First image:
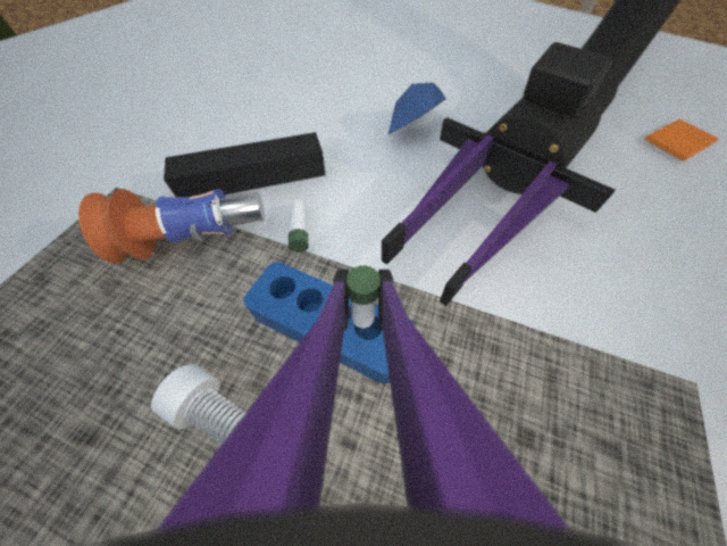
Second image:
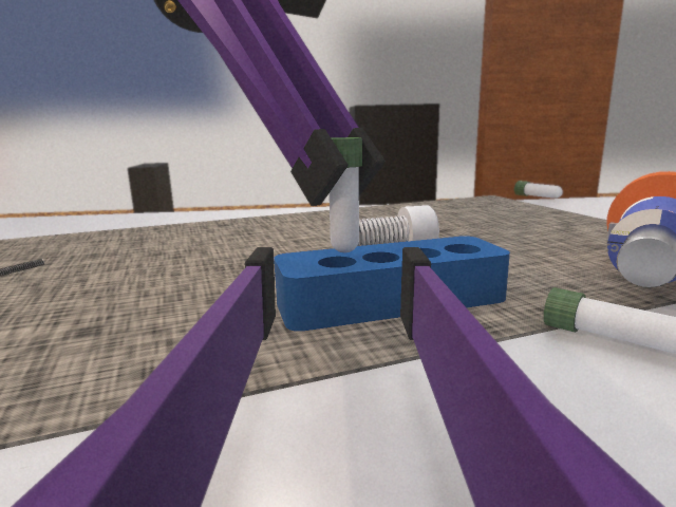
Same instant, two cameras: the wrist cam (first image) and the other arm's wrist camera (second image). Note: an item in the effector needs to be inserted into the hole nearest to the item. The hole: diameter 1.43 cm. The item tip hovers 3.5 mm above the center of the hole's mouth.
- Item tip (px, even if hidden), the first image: x=363, y=321
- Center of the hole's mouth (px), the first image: x=368, y=326
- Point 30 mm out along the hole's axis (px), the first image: x=369, y=299
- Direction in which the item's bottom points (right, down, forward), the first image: [-0.01, 0.53, 0.85]
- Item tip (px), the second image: x=345, y=252
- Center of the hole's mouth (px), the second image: x=337, y=261
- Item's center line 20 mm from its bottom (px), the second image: x=344, y=198
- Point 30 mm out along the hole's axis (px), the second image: x=335, y=181
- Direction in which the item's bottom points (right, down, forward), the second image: [0.02, 0.96, 0.28]
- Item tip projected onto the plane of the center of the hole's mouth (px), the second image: x=345, y=261
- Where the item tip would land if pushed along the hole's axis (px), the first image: x=362, y=323

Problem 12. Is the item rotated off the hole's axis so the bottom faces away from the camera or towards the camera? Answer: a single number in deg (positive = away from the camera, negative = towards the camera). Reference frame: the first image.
0

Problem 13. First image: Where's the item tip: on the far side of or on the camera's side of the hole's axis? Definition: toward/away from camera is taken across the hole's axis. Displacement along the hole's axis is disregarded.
Far side

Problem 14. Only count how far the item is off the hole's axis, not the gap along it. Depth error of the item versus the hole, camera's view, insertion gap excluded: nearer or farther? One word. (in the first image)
farther

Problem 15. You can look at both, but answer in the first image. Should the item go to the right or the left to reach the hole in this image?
The right

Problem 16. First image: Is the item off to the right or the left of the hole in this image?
The left
